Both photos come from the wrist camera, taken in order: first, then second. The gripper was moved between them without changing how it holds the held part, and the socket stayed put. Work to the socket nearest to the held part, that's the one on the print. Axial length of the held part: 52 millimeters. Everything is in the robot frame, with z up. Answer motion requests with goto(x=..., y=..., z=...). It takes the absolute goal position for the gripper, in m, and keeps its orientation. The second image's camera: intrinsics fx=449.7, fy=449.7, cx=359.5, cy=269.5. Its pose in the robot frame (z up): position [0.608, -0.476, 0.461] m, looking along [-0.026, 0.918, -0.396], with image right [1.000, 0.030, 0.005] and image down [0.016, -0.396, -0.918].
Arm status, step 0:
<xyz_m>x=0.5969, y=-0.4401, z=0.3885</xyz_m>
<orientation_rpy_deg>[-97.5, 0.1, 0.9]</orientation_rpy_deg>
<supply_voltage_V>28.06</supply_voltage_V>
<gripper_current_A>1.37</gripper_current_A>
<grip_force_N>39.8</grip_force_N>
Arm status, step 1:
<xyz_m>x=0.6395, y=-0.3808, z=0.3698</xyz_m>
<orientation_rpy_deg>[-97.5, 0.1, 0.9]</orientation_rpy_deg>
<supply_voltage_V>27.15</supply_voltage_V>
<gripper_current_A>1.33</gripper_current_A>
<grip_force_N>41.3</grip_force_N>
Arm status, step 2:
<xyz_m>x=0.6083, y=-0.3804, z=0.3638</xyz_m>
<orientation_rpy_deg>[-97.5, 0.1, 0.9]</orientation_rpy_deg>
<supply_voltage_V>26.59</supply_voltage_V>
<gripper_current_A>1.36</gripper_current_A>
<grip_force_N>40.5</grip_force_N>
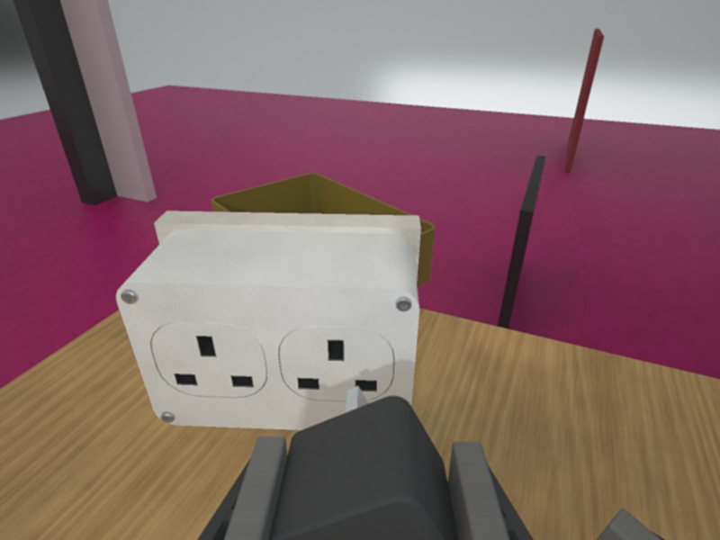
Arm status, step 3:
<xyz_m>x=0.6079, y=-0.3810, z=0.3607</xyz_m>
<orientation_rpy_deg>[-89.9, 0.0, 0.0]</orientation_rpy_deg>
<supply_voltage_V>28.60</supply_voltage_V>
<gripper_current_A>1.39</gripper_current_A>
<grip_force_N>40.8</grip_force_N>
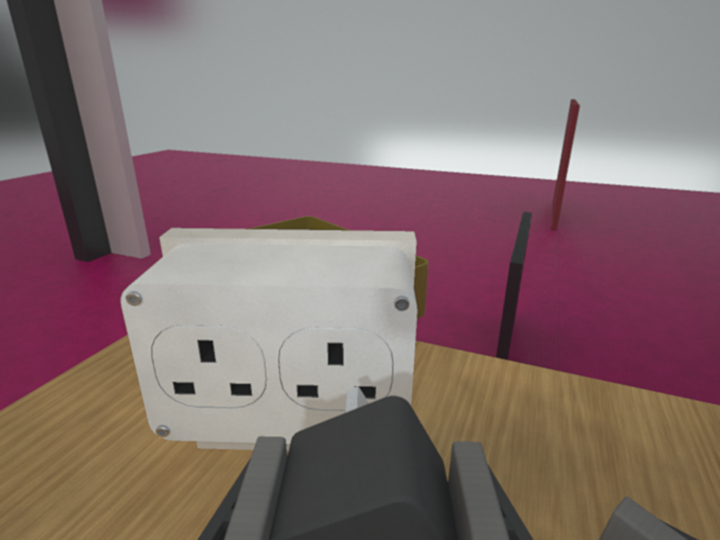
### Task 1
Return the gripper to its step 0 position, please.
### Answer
goto(x=0.5969, y=-0.4401, z=0.3885)
